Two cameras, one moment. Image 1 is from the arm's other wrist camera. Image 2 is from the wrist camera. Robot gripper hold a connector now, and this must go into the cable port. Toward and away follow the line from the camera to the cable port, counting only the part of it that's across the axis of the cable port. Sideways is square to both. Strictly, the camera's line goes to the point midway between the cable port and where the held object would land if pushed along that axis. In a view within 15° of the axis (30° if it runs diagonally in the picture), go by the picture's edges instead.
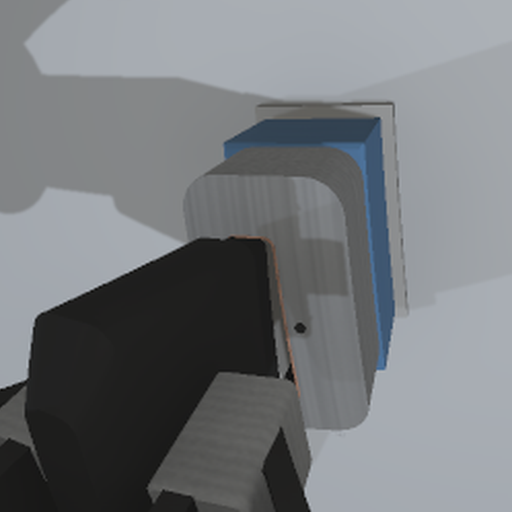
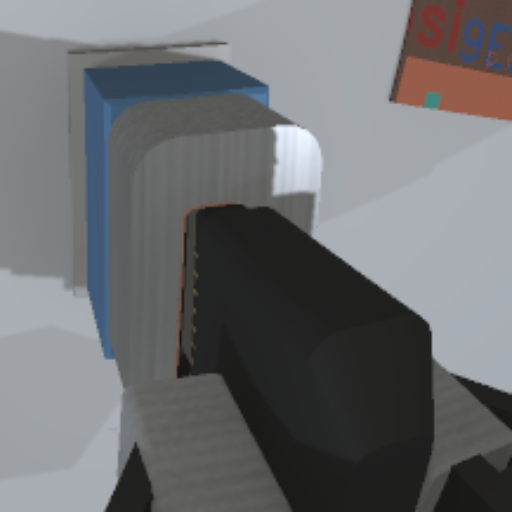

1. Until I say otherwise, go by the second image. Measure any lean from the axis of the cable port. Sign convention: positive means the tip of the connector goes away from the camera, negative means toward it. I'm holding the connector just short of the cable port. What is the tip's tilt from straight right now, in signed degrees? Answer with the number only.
8
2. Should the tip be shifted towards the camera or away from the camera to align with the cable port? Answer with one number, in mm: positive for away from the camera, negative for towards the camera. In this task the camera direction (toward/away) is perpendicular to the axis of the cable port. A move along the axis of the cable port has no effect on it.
1.4
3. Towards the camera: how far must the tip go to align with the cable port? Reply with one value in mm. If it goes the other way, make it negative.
-1.4
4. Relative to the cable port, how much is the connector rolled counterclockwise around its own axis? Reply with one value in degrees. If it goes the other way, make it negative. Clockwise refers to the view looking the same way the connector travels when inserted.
-1
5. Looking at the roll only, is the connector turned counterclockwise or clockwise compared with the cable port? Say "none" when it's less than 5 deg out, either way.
none
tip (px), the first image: (254, 330)
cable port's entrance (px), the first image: (263, 325)
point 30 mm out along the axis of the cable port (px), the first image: (201, 432)
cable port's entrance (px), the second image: (207, 306)
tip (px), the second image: (217, 312)
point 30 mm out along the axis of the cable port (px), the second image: (280, 433)
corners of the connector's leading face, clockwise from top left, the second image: (195, 207), (247, 202), (235, 402), (187, 408)
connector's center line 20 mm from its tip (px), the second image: (260, 380)
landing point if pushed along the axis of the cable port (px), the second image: (208, 297)
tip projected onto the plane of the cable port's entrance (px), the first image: (262, 317)
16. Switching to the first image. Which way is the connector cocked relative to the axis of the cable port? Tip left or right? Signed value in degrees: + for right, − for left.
7
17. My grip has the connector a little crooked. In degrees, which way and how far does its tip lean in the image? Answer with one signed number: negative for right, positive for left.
-7°
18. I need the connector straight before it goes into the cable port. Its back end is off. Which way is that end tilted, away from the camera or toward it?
Toward the camera.
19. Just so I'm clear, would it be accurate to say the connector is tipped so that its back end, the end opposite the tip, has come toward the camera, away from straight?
Yes
